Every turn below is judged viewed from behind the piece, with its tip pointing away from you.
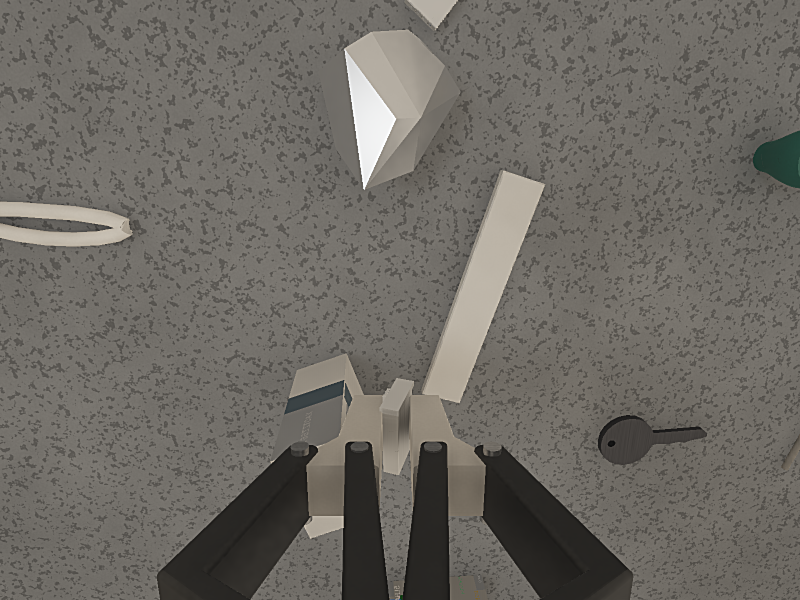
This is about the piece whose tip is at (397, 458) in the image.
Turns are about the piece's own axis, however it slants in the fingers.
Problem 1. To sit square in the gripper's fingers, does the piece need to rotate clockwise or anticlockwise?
anticlockwise
